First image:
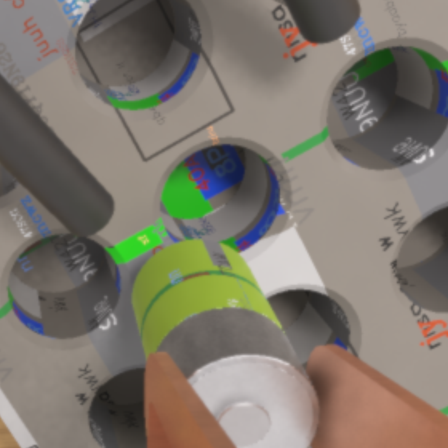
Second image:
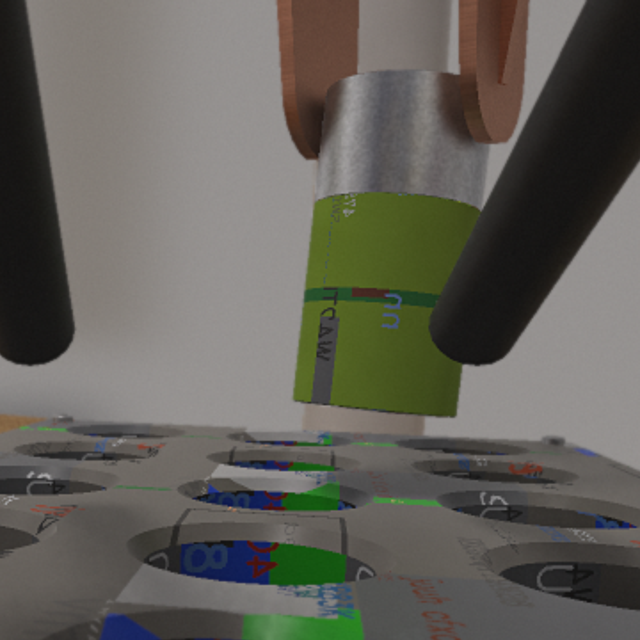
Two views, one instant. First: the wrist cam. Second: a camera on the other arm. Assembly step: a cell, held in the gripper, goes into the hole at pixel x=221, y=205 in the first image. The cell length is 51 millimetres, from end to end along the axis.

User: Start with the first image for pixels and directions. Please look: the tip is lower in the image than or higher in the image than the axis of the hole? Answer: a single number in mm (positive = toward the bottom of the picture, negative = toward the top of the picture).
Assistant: 16
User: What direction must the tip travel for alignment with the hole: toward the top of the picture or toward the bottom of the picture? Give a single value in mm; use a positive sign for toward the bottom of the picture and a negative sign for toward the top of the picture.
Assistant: -16
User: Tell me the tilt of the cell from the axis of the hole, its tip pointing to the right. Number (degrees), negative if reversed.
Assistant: 1
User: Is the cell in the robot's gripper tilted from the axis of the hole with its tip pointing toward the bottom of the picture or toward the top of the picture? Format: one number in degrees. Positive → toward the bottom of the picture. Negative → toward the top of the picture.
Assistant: -4
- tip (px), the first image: [192, 293]
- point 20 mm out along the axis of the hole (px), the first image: [244, 233]
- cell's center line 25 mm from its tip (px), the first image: [214, 350]
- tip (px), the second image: [372, 410]
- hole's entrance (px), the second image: [274, 492]
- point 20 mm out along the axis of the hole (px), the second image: [280, 364]
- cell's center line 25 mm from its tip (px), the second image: [390, 254]
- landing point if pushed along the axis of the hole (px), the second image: [368, 487]
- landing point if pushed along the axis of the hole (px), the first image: [181, 273]
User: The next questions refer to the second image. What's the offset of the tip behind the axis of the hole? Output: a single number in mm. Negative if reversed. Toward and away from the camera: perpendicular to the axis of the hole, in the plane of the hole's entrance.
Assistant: 10
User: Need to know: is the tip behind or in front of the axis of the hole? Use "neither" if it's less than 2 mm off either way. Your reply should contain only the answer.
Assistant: behind
